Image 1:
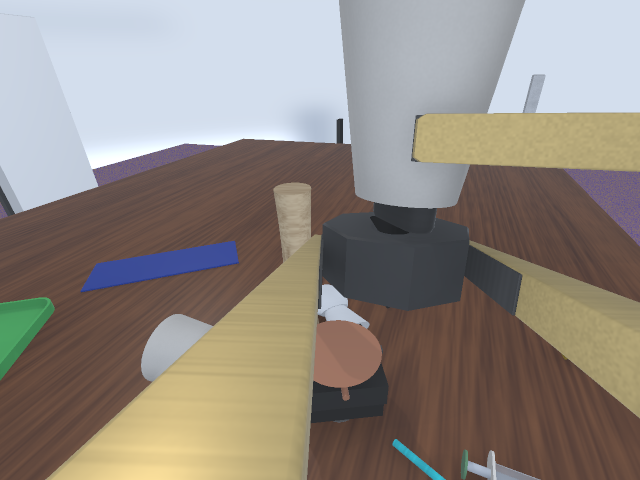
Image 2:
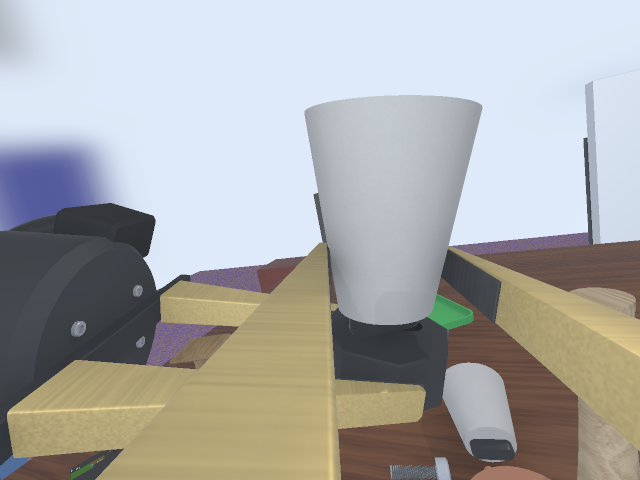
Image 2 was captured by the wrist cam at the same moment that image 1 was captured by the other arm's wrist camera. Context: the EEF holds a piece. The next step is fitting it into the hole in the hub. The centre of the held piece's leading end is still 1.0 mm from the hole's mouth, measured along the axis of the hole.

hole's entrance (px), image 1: [387, 223]
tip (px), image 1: [400, 221]
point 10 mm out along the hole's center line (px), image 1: [390, 194]
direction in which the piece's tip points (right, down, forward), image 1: [-0.03, 0.95, 0.31]
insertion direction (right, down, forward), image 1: [-0.02, 0.96, 0.27]
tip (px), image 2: [384, 326]
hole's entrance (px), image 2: [385, 324]
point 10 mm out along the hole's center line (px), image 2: [387, 300]
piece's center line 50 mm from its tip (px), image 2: [388, 194]
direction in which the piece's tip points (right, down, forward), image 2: [0.01, 0.98, 0.21]
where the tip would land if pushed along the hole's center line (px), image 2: [384, 329]
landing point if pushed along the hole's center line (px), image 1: [400, 224]
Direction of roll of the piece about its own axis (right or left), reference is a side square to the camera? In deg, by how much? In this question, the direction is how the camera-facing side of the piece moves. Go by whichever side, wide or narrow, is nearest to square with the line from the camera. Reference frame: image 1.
right, 34 degrees
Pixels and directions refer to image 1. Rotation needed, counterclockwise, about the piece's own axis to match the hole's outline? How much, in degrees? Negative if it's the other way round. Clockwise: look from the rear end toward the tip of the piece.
-20
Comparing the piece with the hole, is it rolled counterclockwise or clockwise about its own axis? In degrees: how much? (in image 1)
counterclockwise, 20 degrees
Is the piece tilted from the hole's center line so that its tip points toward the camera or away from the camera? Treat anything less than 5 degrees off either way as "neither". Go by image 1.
neither
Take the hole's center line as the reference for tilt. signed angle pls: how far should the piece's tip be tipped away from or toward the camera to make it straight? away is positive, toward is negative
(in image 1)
-2°
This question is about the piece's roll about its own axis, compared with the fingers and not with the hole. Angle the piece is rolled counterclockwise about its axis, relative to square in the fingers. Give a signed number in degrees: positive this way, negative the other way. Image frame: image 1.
20
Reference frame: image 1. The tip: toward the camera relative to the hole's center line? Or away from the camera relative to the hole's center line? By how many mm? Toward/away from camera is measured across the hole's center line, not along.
toward, 0.3 mm
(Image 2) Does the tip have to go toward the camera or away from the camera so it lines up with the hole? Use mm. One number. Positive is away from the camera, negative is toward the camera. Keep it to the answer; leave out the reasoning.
4.2
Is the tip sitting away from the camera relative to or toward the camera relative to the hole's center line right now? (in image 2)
toward
